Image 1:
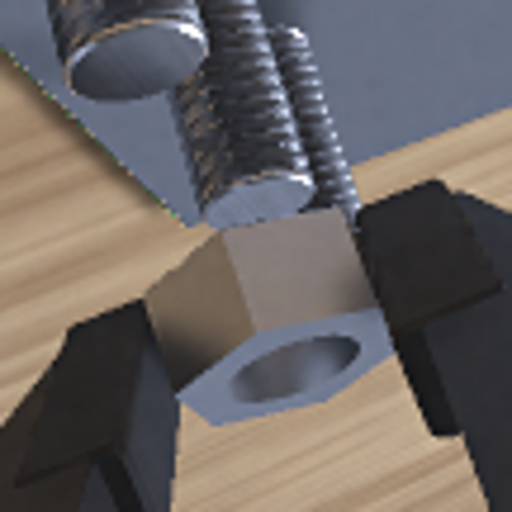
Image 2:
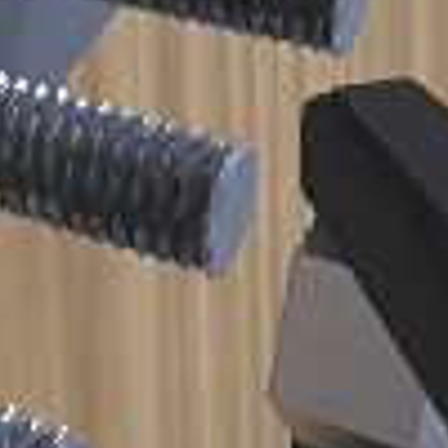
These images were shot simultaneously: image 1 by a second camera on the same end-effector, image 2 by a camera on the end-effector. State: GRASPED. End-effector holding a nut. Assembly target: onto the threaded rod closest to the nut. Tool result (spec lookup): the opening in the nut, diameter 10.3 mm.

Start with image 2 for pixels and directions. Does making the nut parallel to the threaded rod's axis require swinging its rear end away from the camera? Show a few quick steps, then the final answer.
If it were straight, the nut would be seen about 81° from end-on
It's seen about 76° from end-on
Its rear end leans 81 - 76 = 5° toward the camera, so its leading end points away from the camera
Final answer: Yes
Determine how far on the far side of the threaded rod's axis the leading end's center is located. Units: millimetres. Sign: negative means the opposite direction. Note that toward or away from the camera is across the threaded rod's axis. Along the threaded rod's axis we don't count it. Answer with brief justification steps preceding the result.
Image 2: leading end at [318, 302], threaded rod at [236, 212]
Image 1: leading end at [257, 268], threaded rod at [258, 205]
Let g be the gap along the axis, d the offset away from image 2's camera, and s the offset downward in image 2
s ≈ 4.0 mm
In image 2 it looks 6.2 mm out along the axis: 0.98 g + 0.22 d = 6.2
In image 1 it looks -1.4 mm across the axis (right is positive): -0.55 d - 0.83 s = -1.4
Solving: g = 7.1 mm, d = -3.5 mm
Final answer: -3.5
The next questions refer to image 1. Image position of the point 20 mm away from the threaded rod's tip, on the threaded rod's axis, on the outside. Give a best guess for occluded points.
[328, 442]
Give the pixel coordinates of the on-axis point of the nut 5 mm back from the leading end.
[278, 327]
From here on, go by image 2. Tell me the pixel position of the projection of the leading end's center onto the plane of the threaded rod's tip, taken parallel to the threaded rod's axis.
[207, 266]
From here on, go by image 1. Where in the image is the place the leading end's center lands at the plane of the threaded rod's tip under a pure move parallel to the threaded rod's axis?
[234, 186]
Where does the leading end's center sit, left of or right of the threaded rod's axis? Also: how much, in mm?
Left, 1.5 mm
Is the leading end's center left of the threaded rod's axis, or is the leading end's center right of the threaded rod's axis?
Left
